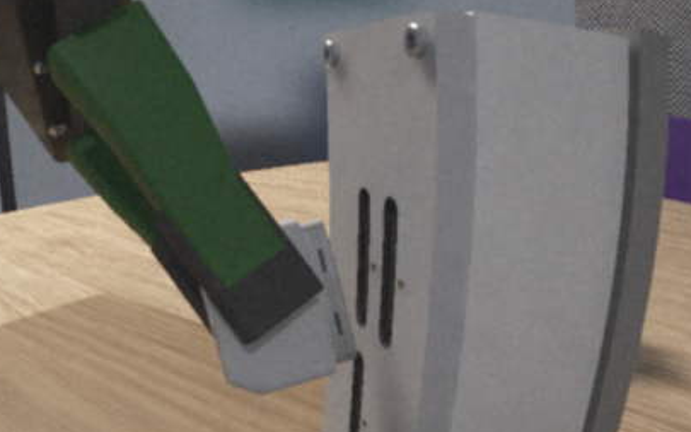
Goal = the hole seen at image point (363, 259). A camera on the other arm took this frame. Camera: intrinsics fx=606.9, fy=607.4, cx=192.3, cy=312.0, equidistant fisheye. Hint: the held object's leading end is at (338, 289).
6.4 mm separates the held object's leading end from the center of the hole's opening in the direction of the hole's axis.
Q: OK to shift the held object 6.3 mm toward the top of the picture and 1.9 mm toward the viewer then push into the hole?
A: No. Tilt the held object's tail end 9.2 degrees toward the top of the picture and 3.5 degrees toward the viewer, pivoting on its leading end. Twist it 19.0 degrees clockwise, as seen from its tail end. Then make that move, and guide it straight in.

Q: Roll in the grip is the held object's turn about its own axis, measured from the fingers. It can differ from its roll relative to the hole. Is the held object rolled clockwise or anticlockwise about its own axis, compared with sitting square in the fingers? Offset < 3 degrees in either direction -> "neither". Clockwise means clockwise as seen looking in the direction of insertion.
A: Clockwise
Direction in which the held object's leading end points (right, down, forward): [0.96, -0.26, 0.07]
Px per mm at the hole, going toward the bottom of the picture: 4.3
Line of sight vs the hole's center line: 65.9 degrees
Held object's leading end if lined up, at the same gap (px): (338, 261)
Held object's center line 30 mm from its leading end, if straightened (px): (212, 302)
